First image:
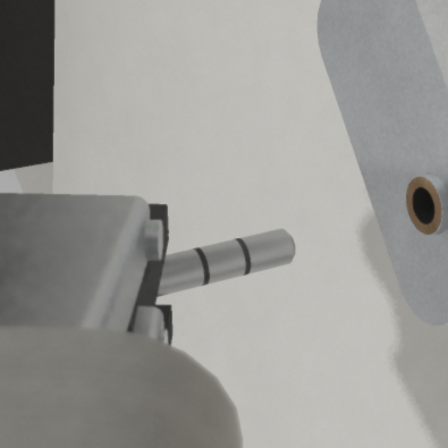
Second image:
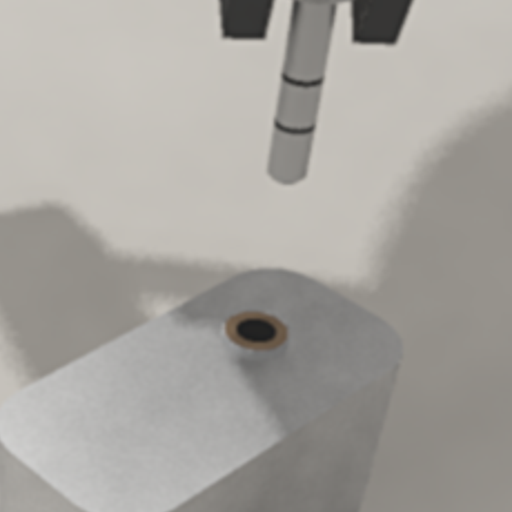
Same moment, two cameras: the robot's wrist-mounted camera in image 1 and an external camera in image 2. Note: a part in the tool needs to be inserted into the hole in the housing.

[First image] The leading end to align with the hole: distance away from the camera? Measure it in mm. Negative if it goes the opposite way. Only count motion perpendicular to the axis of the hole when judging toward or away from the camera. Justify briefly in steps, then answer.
The first image: leading end at (289, 245), hole at (423, 205)
The second image: leading end at (285, 177), hole at (256, 330)
Let g be the gap along the axis, d the offset away from the first image's camera, and s the offset downward in the first image
s ≈ 1.3 mm
In the first image it looks 23.7 mm out along the axis: 0.83 g + 0.56 d = 23.7
In the second image it looks 24.1 mm out along the axis: 0.81 g - 0.44 d + 0.4 s = 24.1
Solving: g = 28.9 mm, d = -0.5 mm
Answer: +0.5
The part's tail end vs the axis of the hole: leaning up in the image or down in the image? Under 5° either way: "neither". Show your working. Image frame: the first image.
Leading end at (289, 245)
20 mm back along its center line: (182, 270)
If it were straight, that would be at (182, 270)
The difference has a component of 0.0 px up in the image
At about 6.11 px/mm, that's 0.0 / 6.11 = 0.0 mm
Its tail end leans asin(0.0 / 20) = 0° that way
Answer: neither
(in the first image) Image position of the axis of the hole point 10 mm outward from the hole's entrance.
(378, 216)
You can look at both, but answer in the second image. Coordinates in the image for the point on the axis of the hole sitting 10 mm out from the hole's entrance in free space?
(264, 282)
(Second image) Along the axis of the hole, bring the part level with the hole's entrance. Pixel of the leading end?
(260, 327)
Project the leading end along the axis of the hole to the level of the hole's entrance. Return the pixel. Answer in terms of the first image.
(426, 212)
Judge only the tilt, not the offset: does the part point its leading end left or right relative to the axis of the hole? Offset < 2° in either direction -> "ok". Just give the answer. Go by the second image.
ok
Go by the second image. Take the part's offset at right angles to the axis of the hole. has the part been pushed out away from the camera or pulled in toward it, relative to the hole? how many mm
pushed out away from the camera, 1.2 mm
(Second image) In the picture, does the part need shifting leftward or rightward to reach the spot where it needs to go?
It needs shifting leftward.
